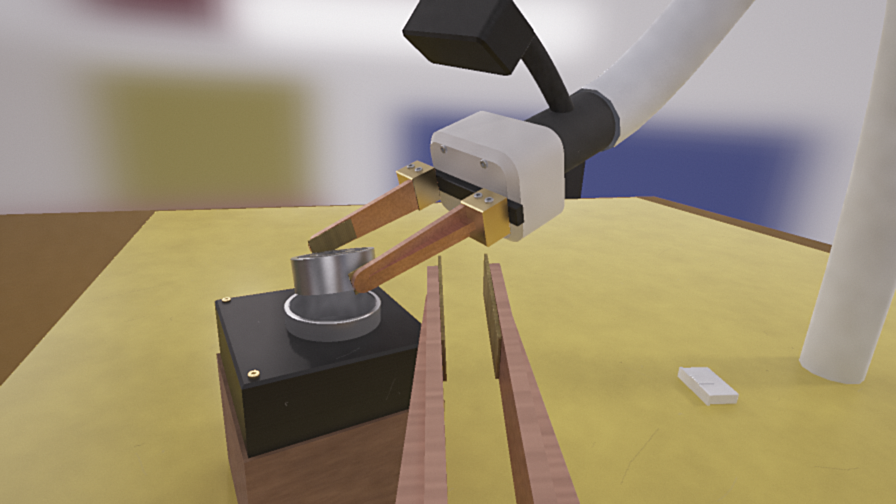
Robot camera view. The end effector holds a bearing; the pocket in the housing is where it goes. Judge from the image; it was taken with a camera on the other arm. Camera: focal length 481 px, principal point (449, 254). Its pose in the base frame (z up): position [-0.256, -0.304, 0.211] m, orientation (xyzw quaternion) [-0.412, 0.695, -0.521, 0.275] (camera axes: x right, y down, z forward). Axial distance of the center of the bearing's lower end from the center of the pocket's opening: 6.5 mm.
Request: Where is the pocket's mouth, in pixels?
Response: (333, 302)
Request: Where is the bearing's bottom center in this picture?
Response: (337, 286)
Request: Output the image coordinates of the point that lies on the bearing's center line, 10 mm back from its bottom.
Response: (334, 266)
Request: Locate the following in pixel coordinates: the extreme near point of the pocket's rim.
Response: (333, 320)
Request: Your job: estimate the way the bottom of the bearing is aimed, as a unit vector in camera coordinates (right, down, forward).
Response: [0.11, 0.99, 0.10]
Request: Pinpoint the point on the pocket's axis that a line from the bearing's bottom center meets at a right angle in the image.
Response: (333, 289)
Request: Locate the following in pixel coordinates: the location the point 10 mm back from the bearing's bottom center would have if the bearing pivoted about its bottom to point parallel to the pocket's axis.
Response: (337, 267)
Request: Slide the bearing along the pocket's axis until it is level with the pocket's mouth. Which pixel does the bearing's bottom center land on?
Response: (338, 298)
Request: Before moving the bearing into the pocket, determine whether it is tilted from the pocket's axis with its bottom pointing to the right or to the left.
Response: Right
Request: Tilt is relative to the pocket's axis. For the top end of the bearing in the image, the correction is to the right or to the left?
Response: right
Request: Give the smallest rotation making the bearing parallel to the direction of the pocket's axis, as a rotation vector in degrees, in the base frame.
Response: [2, -15, 0]
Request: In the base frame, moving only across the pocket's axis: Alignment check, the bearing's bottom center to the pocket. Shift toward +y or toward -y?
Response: +y
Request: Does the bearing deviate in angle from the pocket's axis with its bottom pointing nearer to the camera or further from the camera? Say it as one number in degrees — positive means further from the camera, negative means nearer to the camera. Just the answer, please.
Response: -14
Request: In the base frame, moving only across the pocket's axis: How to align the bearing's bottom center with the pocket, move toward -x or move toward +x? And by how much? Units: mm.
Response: 3 mm -x
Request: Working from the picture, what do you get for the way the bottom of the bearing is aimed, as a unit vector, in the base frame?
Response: [-0.26, -0.03, -0.96]
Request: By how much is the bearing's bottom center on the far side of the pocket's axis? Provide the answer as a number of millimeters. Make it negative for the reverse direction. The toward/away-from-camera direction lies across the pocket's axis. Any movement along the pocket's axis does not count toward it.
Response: 4
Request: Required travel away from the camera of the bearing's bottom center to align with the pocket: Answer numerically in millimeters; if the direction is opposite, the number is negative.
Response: -4
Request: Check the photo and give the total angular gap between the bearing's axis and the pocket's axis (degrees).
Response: 15
